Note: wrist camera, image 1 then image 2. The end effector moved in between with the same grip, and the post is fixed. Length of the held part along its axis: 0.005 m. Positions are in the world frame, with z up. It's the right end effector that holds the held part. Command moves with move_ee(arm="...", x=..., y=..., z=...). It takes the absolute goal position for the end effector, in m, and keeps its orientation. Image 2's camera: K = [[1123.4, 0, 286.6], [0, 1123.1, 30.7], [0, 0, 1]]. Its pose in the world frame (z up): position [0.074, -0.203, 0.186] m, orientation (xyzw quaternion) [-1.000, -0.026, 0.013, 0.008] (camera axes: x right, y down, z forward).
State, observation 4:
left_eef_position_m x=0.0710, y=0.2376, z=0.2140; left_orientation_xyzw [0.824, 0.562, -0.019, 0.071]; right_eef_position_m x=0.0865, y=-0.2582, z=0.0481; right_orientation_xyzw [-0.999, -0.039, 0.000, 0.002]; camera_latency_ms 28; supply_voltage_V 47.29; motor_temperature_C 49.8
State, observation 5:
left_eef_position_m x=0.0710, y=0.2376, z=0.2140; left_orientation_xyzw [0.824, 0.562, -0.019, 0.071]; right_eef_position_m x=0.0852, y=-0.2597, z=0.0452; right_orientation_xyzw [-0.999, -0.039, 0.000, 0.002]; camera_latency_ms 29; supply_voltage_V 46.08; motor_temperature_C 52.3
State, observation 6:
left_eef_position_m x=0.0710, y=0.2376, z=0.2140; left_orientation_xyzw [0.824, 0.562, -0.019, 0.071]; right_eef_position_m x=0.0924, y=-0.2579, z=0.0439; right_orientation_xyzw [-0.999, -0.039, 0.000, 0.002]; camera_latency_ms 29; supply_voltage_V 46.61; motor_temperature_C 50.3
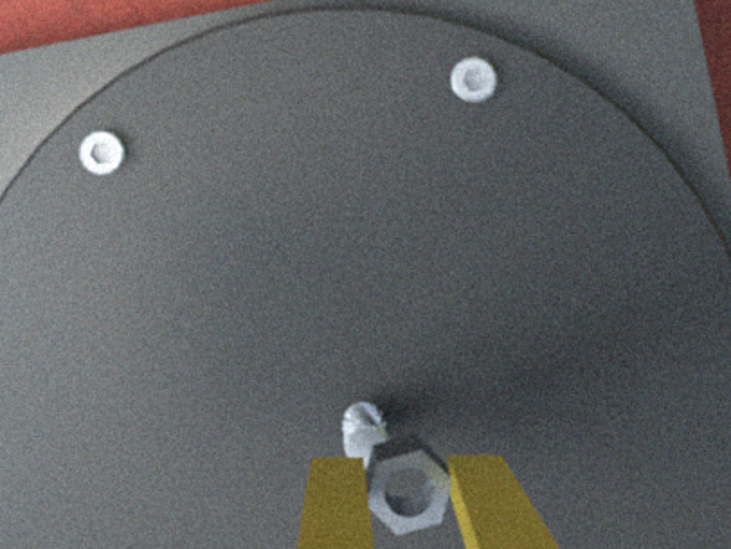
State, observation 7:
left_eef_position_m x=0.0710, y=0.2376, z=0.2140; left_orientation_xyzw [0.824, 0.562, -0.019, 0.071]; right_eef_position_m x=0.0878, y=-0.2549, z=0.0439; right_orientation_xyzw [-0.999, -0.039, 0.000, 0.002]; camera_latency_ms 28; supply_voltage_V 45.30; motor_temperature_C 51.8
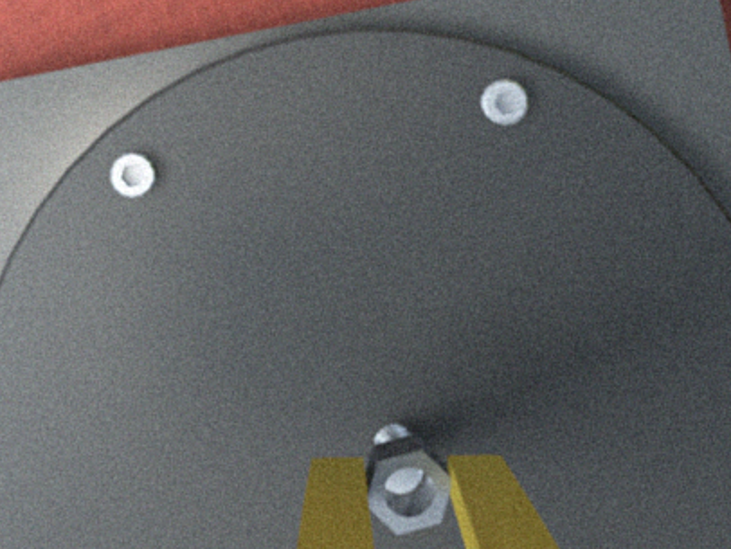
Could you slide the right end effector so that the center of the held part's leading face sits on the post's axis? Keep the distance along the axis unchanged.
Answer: move_ee(arm="right", x=0.0880, y=-0.2572, z=0.0439)
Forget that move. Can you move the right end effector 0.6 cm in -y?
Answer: move_ee(arm="right", x=0.0878, y=-0.2609, z=0.0439)
